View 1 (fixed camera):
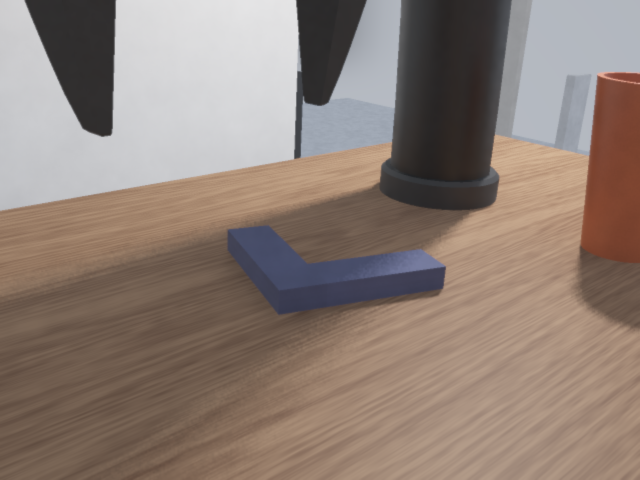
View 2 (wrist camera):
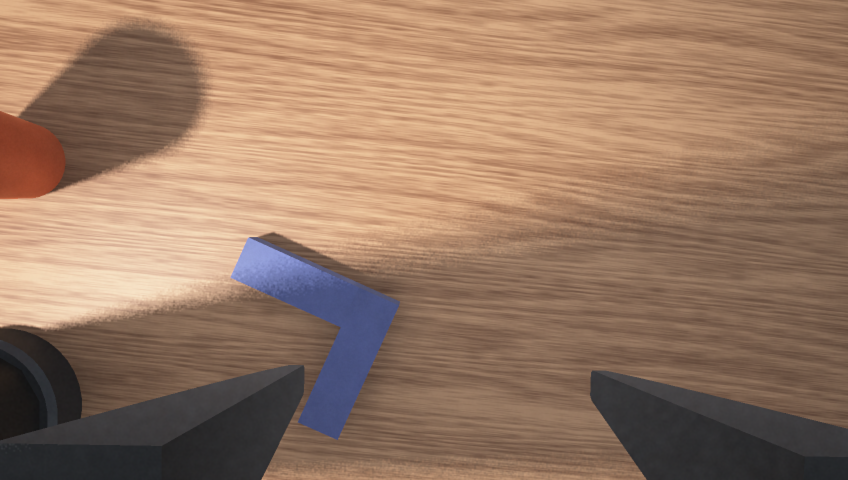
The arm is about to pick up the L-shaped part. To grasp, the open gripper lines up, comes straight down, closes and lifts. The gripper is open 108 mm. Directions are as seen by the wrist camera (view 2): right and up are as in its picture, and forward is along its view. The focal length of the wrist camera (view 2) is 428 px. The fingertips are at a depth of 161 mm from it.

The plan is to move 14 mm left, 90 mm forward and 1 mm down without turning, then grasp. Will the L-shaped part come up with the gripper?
Yes.

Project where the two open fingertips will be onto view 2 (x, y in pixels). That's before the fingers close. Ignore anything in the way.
[323, 331] and [506, 334]

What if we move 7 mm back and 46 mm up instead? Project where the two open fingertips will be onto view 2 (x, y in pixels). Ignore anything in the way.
[298, 256] and [598, 263]

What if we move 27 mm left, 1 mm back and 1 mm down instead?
[231, 381] and [518, 386]
